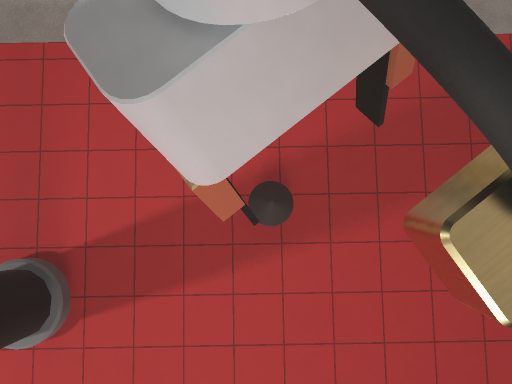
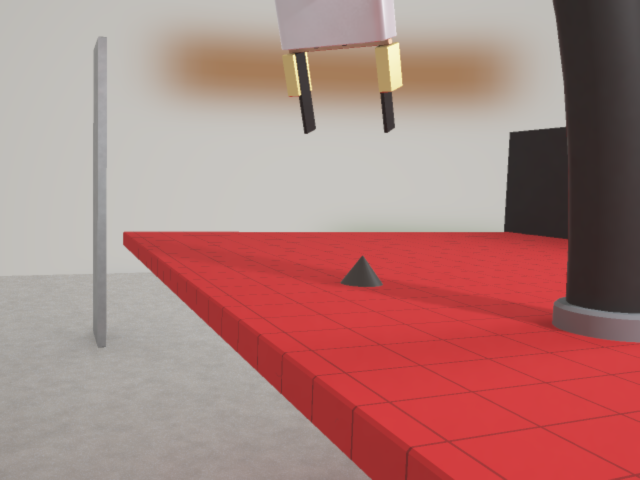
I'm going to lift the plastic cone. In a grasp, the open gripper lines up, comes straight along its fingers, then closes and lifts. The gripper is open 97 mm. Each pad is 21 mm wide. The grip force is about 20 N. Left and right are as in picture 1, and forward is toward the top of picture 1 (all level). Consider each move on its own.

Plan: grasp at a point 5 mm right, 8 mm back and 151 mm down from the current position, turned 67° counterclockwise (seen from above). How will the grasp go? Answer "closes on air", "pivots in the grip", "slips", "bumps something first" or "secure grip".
closes on air

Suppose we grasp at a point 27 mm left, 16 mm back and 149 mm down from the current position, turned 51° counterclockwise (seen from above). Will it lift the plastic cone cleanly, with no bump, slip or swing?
No.

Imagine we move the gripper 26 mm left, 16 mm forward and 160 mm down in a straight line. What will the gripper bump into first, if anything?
Nothing

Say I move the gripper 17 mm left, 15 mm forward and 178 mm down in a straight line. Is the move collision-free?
No
